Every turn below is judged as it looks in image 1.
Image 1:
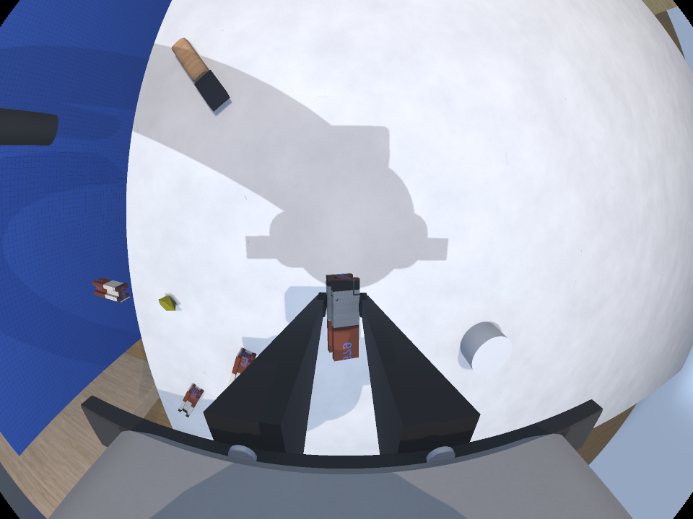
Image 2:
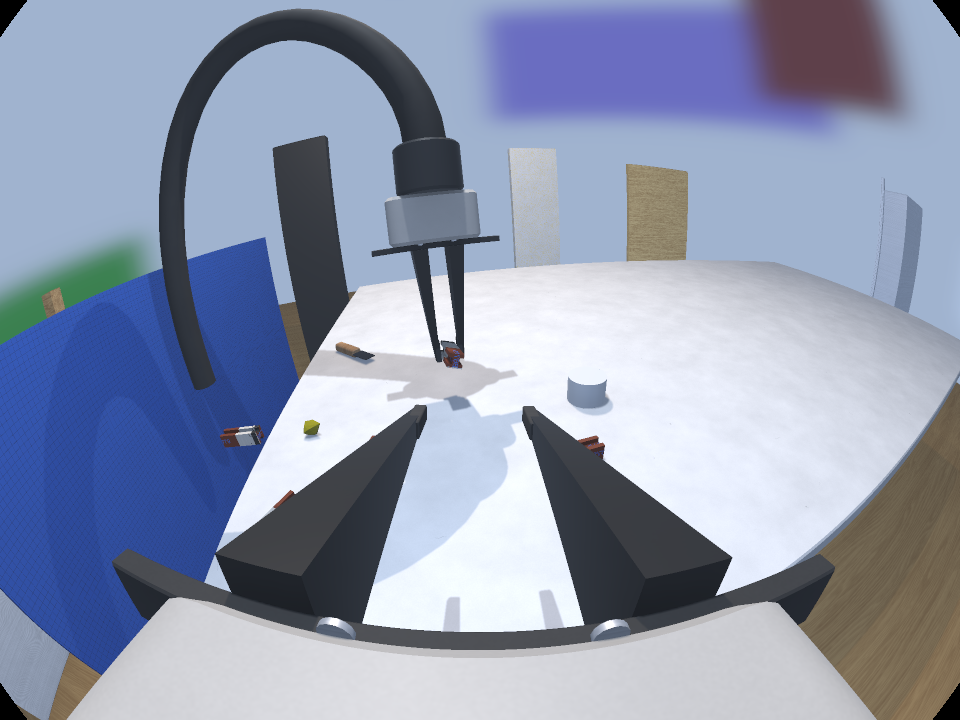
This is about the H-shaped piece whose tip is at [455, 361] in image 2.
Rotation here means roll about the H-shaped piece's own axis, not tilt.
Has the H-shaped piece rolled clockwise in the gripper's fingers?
no
